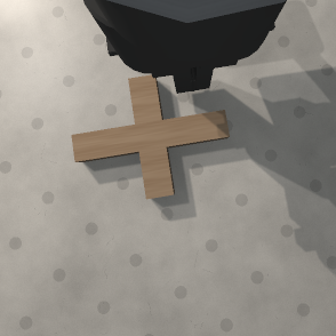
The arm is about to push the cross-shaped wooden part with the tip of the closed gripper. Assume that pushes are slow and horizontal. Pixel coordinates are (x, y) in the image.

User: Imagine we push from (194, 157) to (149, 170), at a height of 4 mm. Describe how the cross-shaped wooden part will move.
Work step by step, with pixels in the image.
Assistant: In the image, it goes mostly left.
The center of mass is at (152, 136).
The push's line passes below the center of mass.
Pushing left, below the center of mass, turns it clockwise.
Answer: It slides, and turns clockwise by about 25° (seen from above).
